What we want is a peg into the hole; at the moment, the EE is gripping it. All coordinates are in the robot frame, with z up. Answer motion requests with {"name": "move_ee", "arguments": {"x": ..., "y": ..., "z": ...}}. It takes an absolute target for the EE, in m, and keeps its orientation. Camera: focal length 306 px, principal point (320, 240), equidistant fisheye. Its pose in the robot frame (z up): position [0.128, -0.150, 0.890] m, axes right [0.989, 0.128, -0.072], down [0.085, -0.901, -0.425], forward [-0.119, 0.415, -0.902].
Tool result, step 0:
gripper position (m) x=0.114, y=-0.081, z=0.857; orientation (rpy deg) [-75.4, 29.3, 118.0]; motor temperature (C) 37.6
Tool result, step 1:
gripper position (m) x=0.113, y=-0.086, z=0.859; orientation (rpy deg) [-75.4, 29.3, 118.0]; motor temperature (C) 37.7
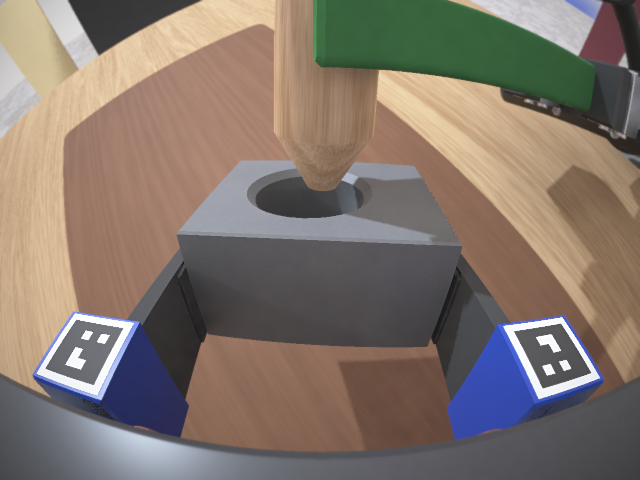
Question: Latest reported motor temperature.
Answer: 37.7 C
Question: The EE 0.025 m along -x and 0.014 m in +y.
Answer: {"name": "move_ee", "arguments": {"x": 0.088, "y": -0.072, "z": 0.859}}
